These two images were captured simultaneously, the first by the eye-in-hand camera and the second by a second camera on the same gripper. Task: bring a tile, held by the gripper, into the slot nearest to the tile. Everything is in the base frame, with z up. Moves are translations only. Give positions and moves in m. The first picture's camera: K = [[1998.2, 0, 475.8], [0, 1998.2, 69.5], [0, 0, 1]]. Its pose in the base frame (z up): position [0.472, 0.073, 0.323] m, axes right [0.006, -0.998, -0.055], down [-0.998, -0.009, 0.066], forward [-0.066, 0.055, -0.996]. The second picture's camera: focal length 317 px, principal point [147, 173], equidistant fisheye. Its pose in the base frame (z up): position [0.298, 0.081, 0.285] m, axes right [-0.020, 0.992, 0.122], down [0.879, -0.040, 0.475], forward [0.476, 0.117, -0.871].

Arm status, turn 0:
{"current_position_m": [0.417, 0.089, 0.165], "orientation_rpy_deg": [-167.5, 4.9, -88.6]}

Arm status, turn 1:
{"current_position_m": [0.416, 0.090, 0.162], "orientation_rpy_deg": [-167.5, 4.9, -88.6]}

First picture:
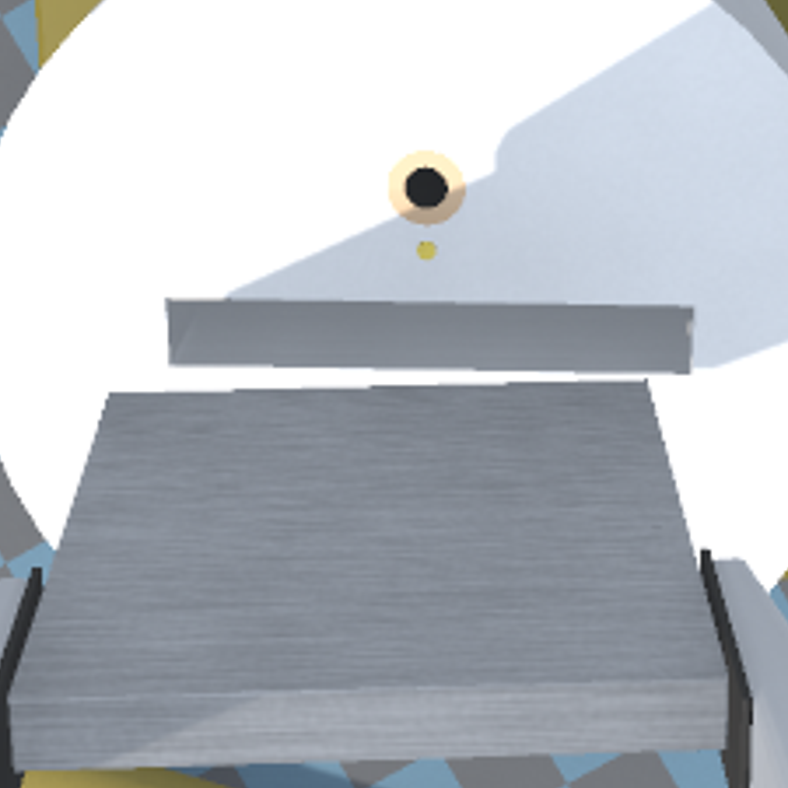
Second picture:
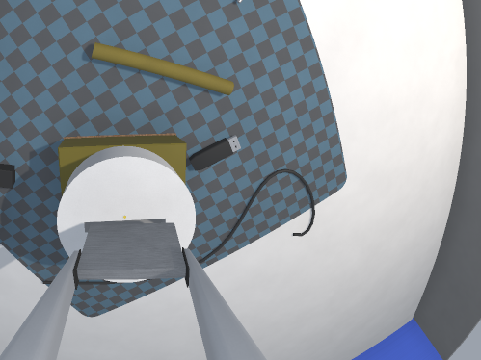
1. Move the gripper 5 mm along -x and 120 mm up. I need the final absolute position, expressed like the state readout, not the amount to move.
[0.411, 0.090, 0.282]

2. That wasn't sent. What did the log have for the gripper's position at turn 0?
[0.417, 0.089, 0.165]

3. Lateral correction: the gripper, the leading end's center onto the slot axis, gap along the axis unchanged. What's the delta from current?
[0.003, -0.004, 0.001]
